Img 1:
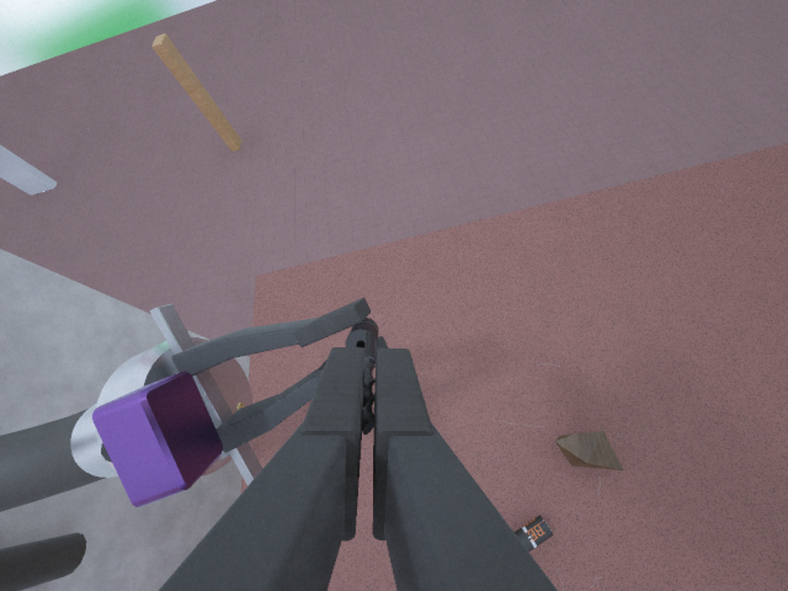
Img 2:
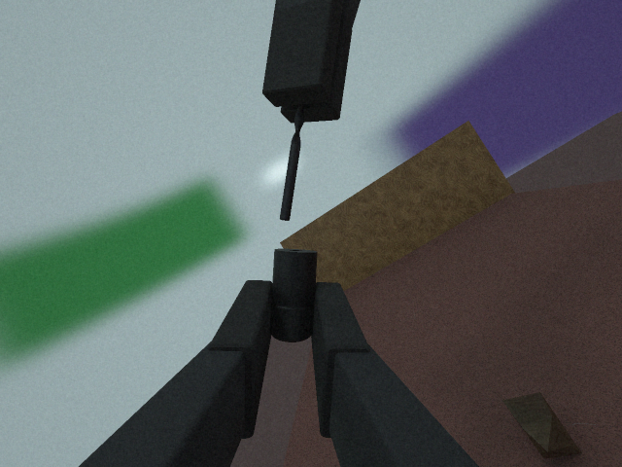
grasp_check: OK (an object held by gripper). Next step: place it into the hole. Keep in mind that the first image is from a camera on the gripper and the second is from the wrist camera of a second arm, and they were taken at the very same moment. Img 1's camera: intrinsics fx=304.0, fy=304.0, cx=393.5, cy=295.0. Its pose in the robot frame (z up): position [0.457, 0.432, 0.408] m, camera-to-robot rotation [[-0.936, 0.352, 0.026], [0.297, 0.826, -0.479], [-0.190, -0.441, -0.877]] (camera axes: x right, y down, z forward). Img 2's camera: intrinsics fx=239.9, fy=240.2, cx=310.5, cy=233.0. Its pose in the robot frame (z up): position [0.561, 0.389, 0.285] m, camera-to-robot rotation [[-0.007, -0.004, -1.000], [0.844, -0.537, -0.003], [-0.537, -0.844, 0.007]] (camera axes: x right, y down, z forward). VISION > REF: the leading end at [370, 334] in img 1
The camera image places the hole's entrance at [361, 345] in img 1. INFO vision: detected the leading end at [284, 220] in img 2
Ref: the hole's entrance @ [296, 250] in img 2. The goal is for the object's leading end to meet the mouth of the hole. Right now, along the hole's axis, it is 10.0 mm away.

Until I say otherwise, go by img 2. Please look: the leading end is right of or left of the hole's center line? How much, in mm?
left, 4.5 mm
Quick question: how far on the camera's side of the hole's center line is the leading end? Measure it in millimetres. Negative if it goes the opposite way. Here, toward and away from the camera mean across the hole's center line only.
-7.4
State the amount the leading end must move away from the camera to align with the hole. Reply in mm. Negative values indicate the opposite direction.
-7.4
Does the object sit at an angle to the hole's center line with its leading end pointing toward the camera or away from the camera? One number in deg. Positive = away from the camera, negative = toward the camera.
-1
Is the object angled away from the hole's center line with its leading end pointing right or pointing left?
left
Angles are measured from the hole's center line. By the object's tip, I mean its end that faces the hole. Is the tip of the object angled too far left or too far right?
Too far left
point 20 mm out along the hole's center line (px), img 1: [356, 360]
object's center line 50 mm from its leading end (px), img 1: [369, 400]
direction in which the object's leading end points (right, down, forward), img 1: [-0.07, -0.20, 0.98]
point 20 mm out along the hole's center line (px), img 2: [299, 189]
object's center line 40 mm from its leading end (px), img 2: [301, 110]
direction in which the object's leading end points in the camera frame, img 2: [-0.15, 0.99, -0.03]
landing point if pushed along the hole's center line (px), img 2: [282, 248]
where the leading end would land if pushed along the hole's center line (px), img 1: [371, 328]
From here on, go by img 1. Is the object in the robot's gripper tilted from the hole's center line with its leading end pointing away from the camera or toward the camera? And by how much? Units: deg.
toward, 3 deg
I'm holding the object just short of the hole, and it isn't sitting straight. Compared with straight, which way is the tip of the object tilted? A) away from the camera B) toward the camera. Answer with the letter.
B
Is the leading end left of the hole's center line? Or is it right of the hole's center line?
right
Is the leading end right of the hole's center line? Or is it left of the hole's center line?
right
